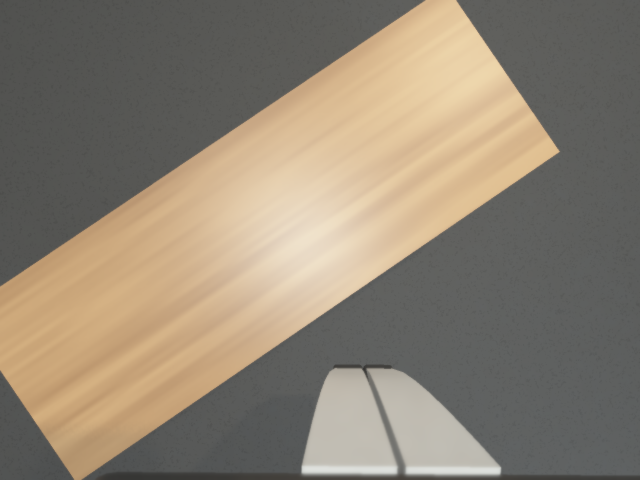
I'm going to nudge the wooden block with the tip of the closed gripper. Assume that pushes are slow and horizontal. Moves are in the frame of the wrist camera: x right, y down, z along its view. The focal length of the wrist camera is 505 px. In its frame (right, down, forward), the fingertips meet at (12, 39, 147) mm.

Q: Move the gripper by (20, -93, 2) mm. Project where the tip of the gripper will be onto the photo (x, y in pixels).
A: (430, 59)

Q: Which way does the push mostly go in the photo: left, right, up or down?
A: up

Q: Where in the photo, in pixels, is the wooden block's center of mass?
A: (274, 234)

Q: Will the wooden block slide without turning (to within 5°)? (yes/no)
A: no

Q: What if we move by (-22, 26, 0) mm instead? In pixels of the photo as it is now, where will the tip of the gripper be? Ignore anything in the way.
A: (285, 465)

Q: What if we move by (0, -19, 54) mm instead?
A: (350, 291)
